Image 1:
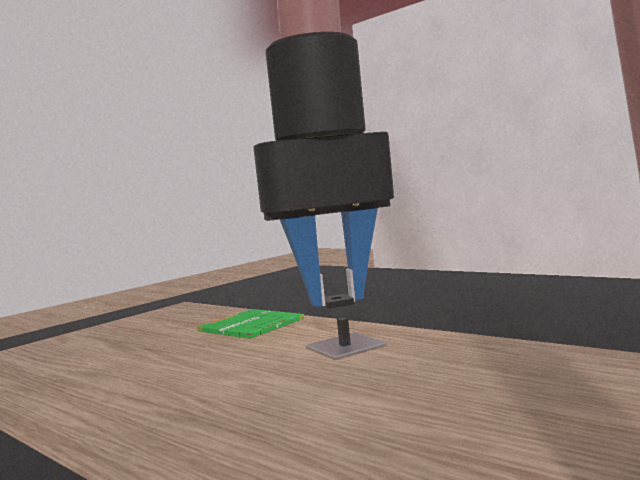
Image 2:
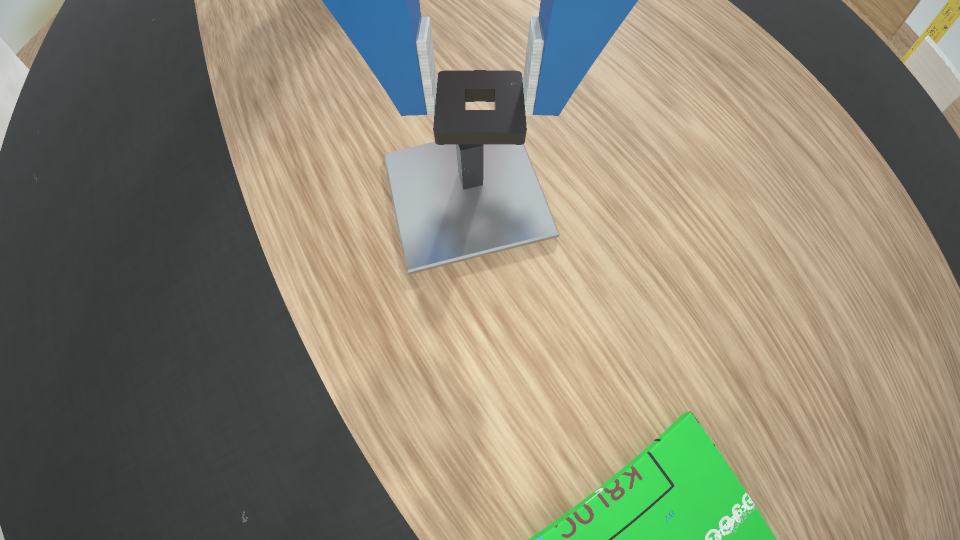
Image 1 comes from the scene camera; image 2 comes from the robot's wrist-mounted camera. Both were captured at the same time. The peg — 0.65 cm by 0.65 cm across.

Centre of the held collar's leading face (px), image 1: [337, 304]
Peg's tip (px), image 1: [342, 318]
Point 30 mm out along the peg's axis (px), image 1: [338, 280]
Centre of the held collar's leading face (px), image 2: [479, 112]
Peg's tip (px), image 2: [469, 139]
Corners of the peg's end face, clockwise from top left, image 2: [454, 133], [477, 128], [483, 145], [460, 150]
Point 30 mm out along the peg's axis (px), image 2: [465, 57]
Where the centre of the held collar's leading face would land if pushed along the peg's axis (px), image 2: [480, 140]
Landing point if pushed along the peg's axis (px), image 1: [338, 319]
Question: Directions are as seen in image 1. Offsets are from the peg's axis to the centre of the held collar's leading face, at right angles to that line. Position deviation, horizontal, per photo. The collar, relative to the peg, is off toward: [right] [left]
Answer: Left
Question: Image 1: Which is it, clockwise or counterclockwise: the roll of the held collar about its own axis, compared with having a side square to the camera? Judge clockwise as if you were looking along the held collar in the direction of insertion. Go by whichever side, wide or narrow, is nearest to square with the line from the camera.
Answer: Counterclockwise
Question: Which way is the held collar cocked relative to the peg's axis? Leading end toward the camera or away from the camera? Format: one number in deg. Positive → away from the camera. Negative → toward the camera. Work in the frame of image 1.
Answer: 0
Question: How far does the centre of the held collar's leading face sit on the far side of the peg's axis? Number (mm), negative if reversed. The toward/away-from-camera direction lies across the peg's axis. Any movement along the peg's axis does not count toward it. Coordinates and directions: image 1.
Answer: -0.3
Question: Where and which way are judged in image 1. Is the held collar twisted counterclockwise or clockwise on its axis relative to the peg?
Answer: Clockwise
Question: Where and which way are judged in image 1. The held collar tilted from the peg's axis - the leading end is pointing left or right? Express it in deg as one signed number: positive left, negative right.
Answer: 0
